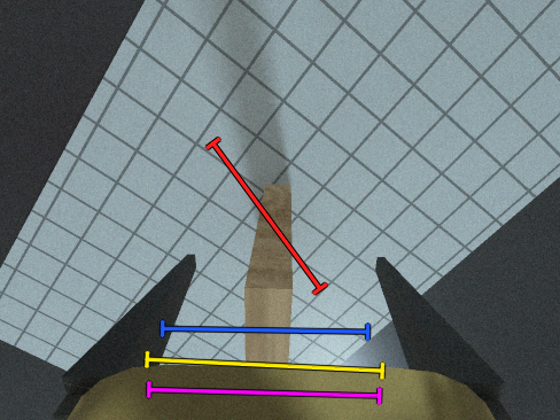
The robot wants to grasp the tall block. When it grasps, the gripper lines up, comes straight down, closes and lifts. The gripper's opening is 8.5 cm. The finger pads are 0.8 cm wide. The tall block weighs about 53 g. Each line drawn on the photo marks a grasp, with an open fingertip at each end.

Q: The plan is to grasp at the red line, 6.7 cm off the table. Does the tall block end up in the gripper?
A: No.
